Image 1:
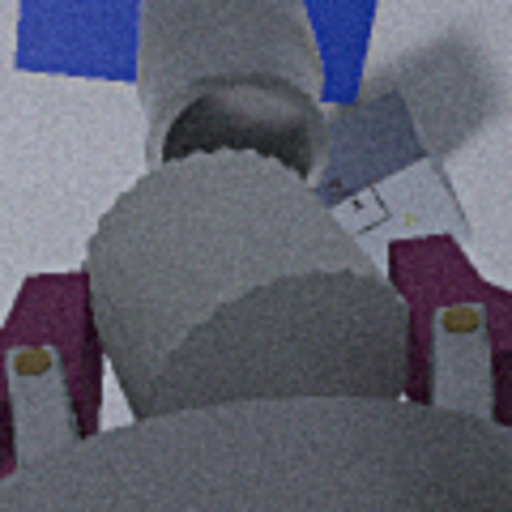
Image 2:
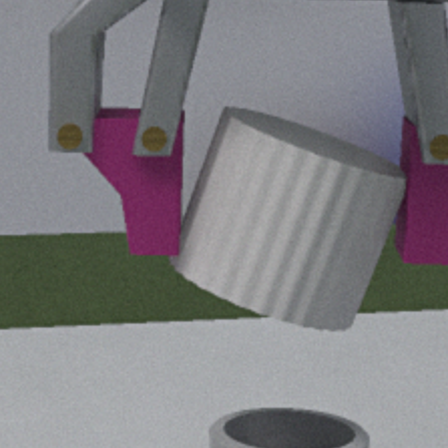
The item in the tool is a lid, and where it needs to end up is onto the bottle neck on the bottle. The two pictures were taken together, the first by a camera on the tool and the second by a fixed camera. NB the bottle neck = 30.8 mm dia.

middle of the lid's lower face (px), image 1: (204, 259)
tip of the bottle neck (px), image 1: (238, 154)
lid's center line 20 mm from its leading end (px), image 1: (256, 342)
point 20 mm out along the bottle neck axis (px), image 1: (246, 223)
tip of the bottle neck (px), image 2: (289, 430)
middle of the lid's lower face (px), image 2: (260, 290)
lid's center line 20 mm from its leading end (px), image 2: (297, 192)
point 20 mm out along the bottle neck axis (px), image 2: (293, 330)
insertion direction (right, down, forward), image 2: [-0.02, 0.97, 0.23]
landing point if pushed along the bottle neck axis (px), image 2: (254, 430)
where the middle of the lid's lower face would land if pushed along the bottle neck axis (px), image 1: (198, 159)

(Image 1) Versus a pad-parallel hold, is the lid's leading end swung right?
no

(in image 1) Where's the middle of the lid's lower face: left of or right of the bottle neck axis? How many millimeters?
left, 6.7 mm

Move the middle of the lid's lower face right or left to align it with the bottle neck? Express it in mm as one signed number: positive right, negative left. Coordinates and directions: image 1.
+6.7

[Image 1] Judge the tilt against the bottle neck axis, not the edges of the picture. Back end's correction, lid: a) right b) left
b

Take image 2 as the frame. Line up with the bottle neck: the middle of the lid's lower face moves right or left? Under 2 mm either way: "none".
right

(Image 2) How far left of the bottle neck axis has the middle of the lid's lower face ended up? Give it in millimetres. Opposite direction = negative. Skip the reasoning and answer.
+6.6
